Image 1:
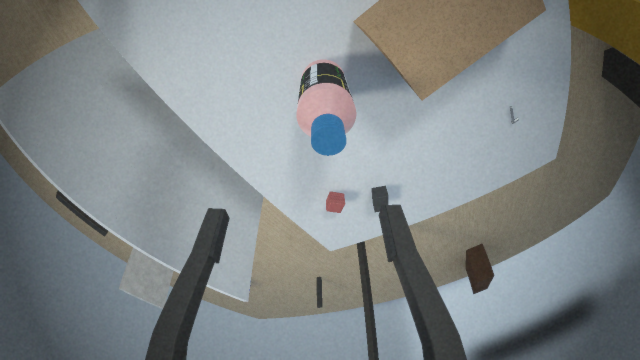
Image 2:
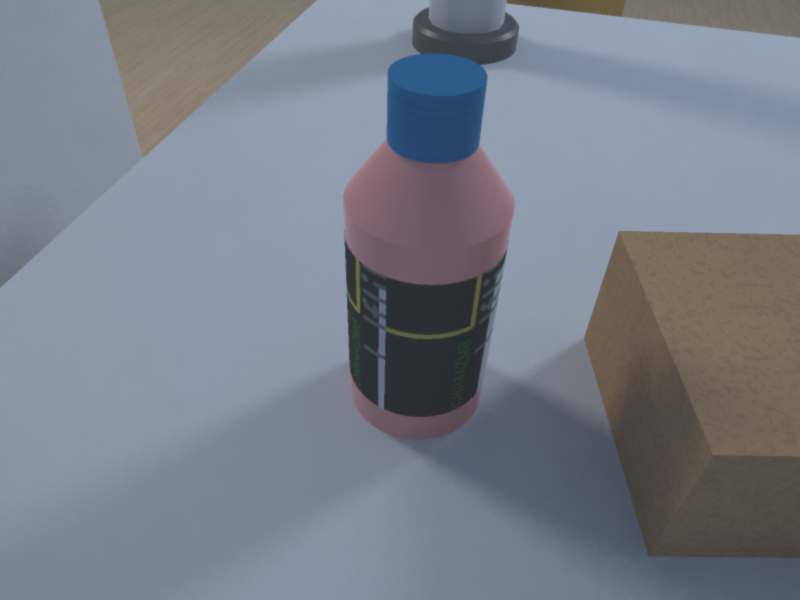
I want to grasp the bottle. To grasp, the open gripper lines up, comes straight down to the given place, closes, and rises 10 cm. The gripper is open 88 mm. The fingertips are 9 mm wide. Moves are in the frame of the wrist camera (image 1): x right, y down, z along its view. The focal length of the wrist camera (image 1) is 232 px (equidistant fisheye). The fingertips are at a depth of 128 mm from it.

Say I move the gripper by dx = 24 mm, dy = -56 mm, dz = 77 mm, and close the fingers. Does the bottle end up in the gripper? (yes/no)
no
